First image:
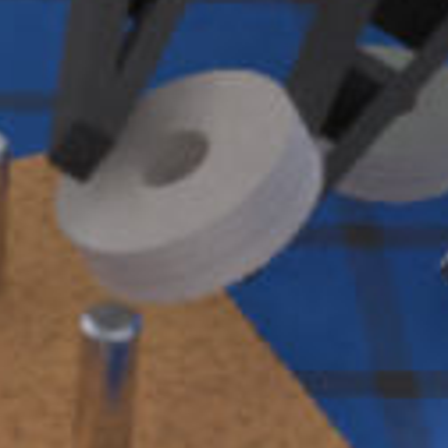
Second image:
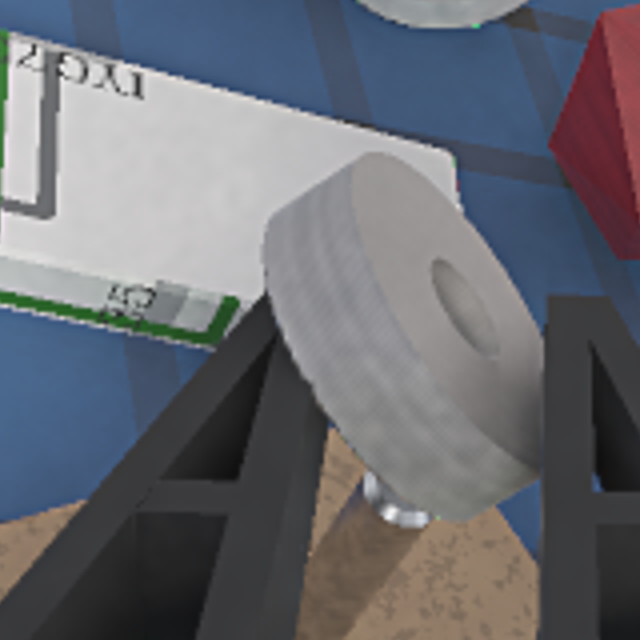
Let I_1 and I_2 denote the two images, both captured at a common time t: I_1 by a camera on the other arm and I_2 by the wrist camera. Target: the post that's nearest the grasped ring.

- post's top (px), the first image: (112, 316)
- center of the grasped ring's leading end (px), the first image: (205, 212)
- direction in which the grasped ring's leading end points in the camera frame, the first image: [0.42, 0.70, 0.58]
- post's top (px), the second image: (404, 487)
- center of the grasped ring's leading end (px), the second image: (377, 363)
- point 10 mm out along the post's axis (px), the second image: (463, 403)
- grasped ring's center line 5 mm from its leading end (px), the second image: (437, 326)
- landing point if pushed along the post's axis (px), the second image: (302, 478)
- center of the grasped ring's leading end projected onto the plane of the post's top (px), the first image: (193, 317)

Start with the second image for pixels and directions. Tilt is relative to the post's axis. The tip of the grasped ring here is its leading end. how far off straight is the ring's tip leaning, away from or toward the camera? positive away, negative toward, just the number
-19°

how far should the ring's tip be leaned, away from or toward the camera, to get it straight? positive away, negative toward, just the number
+19°

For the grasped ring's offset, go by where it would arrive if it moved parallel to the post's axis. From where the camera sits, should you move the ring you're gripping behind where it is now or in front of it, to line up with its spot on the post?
Behind

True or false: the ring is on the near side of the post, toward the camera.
True

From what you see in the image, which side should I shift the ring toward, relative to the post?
The right

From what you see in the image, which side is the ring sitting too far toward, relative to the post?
The left
